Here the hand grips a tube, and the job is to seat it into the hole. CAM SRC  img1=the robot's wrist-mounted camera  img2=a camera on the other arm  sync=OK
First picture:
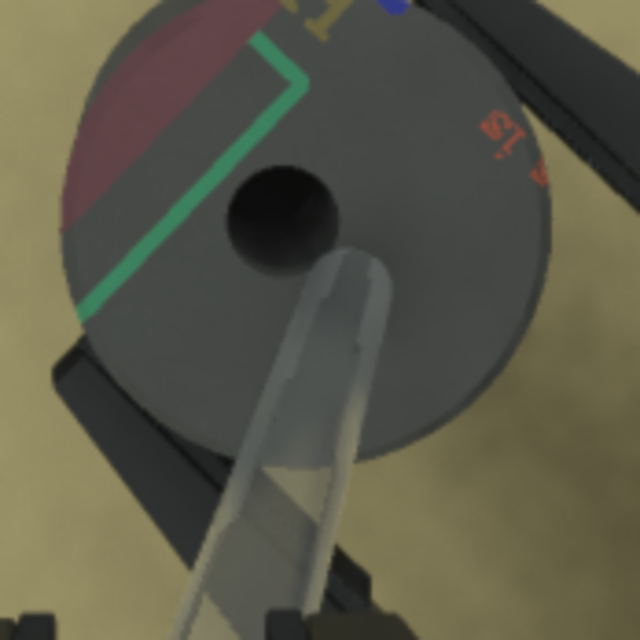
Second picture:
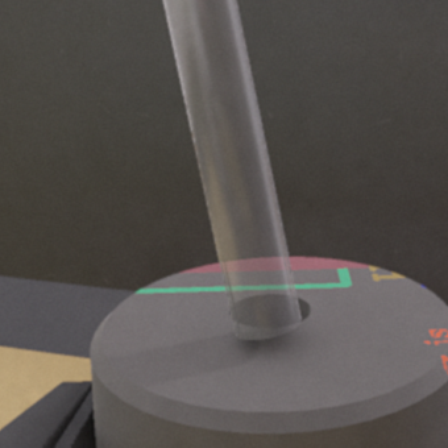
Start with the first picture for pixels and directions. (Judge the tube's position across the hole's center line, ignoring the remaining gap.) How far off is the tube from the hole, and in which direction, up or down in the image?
6.1 mm down
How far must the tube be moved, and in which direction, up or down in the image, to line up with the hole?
6.1 mm up
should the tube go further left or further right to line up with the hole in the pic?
further left
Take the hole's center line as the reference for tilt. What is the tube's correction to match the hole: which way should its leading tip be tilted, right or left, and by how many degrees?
Left, 10 degrees
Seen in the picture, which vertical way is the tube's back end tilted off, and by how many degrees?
Down, 4°
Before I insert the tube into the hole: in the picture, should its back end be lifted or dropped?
Lifted
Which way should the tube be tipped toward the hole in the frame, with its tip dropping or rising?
dropping
